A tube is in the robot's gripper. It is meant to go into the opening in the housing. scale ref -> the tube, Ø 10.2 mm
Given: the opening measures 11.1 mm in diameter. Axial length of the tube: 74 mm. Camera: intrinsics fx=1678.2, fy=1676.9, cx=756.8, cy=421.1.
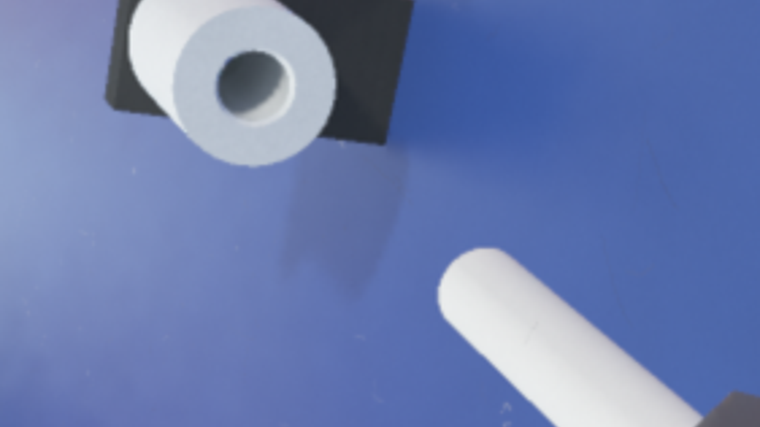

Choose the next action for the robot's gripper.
It's lined up and straight, so guide it straight in.

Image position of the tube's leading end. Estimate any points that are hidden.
(481,290)

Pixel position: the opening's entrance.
(255,87)

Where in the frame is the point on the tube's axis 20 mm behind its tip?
(555,357)

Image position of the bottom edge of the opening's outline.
(260,121)

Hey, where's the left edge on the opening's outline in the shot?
(219,93)

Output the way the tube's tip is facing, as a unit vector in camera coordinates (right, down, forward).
[-0.52, -0.41, 0.75]

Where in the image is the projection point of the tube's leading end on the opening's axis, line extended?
(482,292)

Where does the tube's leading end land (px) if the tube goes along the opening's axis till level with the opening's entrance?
(254,85)
